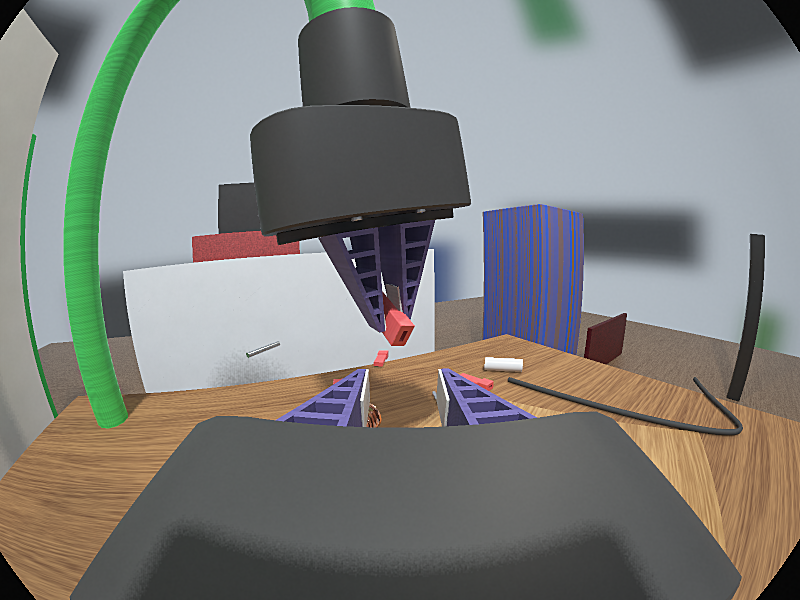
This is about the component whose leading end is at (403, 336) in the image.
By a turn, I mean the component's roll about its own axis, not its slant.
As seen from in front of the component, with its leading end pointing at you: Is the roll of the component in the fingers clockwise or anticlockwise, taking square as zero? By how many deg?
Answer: 21 deg clockwise

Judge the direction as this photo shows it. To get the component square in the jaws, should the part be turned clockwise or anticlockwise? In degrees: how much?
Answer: 21 deg anticlockwise

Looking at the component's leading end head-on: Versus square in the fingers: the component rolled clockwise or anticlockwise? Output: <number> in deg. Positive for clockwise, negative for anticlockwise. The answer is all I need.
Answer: 21

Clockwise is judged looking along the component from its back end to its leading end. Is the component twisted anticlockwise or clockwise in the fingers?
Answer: Anticlockwise
